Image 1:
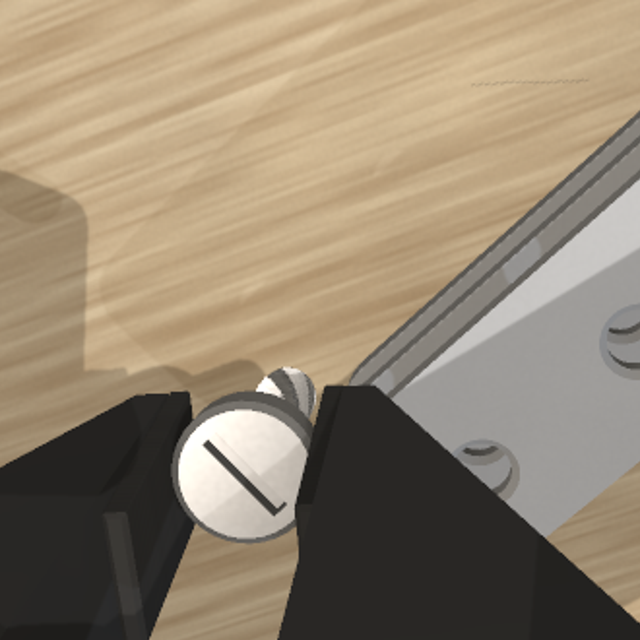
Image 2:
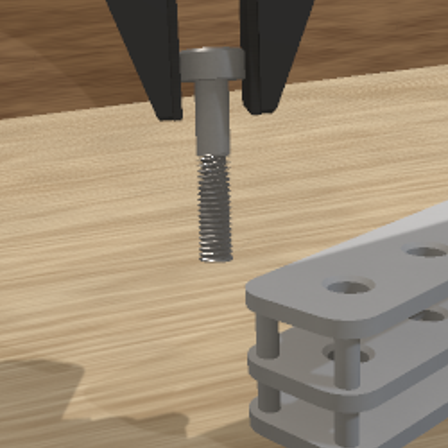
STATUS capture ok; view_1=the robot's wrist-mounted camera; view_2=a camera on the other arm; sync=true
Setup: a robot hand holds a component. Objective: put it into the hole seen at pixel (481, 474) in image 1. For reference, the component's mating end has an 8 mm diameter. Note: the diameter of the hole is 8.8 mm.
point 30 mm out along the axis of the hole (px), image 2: (347, 147)
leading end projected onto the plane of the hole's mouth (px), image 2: (216, 268)
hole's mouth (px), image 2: (348, 284)
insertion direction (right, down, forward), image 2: [0.08, 0.96, 0.26]
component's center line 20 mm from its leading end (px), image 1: (273, 422)
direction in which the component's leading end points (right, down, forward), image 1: [-0.05, -0.23, 0.97]
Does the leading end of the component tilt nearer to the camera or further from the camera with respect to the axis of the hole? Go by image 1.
further
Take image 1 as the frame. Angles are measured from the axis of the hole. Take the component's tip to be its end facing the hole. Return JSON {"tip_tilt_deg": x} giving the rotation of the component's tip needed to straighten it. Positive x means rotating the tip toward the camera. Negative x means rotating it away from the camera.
{"tip_tilt_deg": 11}
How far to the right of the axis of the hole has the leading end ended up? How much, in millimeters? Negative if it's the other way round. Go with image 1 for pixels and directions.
-28.6
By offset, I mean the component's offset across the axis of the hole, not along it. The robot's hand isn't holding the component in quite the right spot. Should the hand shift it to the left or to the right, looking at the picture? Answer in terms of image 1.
It should shift it to the right.
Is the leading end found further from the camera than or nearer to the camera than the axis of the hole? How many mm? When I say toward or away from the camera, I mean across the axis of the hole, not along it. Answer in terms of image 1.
10.0 mm nearer
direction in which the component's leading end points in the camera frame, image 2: [0.04, 1.00, 0.08]
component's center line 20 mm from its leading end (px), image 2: (213, 174)
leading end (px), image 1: (288, 394)
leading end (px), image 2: (215, 260)
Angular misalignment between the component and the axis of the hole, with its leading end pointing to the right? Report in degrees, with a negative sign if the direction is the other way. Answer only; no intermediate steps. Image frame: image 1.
0
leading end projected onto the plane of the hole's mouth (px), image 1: (289, 389)
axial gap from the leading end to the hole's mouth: 2.1 mm
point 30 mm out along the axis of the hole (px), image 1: (488, 573)
